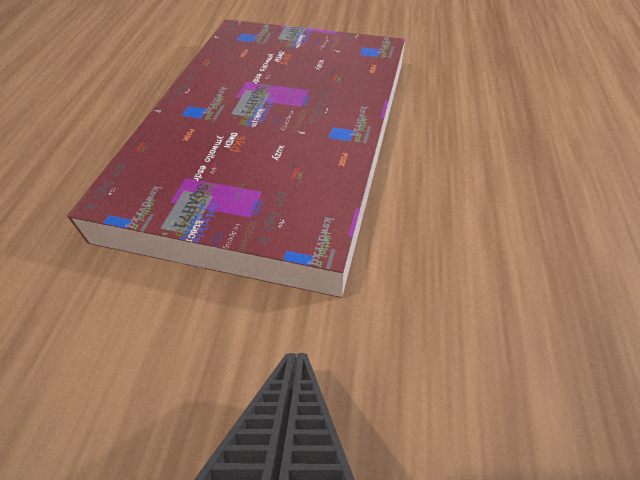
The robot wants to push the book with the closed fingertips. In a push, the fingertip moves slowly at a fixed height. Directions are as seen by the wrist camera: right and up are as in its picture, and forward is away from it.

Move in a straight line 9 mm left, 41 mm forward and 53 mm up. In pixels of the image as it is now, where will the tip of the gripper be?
(280, 224)

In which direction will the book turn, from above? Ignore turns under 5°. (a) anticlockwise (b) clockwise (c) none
c
